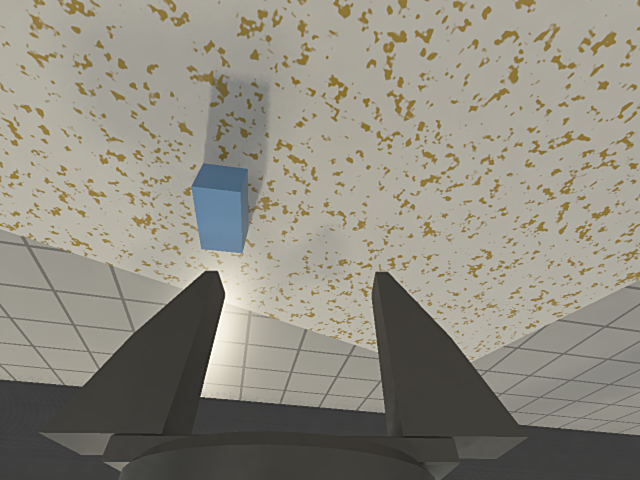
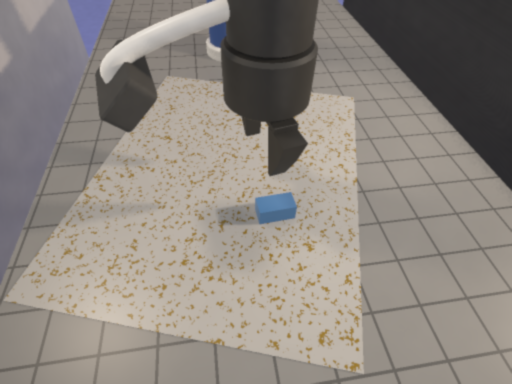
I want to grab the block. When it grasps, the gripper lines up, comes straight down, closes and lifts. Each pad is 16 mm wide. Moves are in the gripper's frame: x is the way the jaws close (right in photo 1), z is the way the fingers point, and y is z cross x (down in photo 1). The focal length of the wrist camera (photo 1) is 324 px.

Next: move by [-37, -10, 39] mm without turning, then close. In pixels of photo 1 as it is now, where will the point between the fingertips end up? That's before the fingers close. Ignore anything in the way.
[222, 203]

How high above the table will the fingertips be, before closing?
16 mm

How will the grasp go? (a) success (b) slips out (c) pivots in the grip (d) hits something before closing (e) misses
a

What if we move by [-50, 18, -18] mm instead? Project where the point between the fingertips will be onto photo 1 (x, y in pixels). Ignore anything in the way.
[173, 344]

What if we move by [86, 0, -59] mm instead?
[603, 458]

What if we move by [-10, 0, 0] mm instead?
[273, 282]

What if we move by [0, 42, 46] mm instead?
[305, 266]
